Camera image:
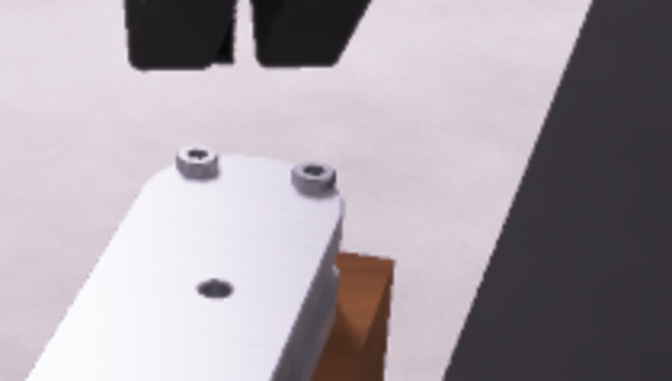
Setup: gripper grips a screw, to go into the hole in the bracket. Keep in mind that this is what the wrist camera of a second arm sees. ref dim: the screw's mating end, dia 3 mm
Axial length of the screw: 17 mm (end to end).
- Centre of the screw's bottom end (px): (222, 63)
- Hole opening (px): (215, 289)
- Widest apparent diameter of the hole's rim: 34 px
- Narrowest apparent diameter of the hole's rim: 17 px
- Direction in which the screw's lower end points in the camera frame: [-0.04, 0.99, 0.12]
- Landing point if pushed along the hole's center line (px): (214, 306)

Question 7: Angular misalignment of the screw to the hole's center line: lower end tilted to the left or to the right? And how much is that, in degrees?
Unclear from this view: somewhere between 15.0 degrees left and 19.0 degrees right. I'd look again from closer, or from another side.

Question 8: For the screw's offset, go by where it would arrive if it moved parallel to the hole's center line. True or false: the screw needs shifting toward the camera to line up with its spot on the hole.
False

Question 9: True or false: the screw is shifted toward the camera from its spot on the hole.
True

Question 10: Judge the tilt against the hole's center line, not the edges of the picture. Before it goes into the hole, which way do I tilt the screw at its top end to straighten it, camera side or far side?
Camera side
